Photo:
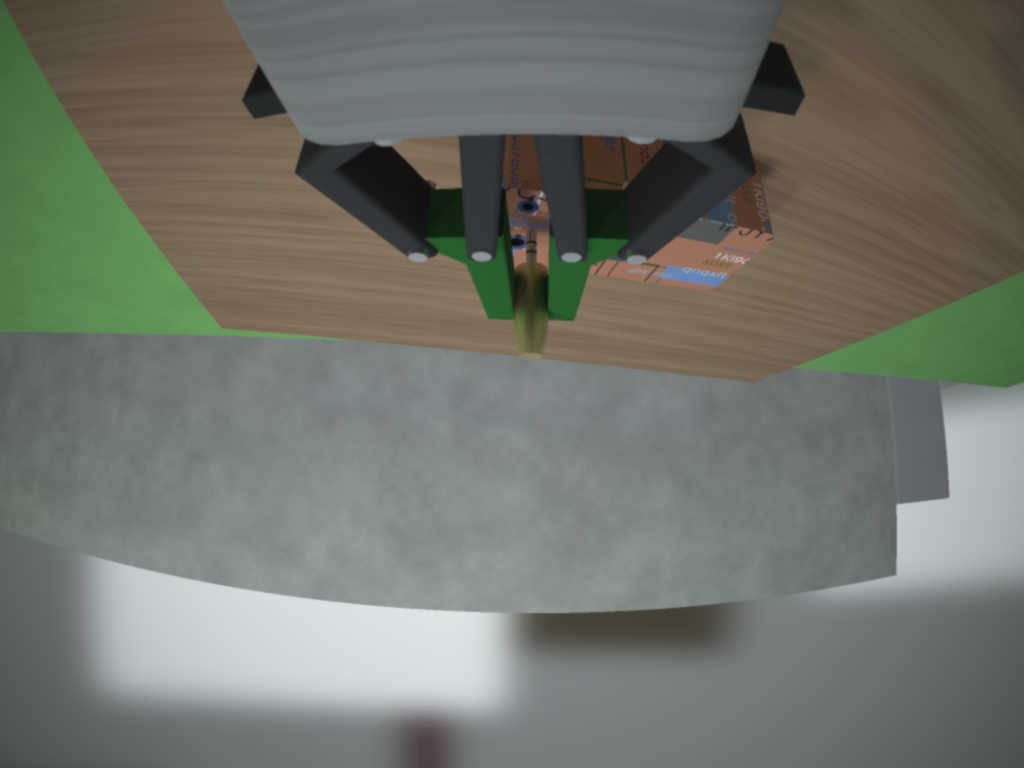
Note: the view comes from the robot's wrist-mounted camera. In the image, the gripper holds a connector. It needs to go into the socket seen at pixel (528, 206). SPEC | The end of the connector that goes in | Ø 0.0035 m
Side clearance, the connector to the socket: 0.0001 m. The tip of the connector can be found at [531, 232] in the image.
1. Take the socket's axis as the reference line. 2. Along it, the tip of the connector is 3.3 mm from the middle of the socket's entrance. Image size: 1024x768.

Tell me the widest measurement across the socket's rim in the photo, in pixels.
12 px
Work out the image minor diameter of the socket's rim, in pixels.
6 px
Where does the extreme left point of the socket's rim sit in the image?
[522, 206]
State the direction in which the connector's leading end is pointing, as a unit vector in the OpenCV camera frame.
[0.02, -0.97, 0.25]
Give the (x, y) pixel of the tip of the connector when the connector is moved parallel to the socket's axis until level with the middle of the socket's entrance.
[531, 223]
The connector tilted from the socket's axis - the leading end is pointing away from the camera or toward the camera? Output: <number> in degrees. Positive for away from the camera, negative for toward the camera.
0
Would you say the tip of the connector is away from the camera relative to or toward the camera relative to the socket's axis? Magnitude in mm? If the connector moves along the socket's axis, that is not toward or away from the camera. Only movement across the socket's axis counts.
Away, 10 mm
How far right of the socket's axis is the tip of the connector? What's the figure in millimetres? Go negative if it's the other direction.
1
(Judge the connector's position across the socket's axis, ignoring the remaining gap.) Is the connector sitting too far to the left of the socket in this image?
No
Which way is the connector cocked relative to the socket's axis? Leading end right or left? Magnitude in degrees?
Left, 1°
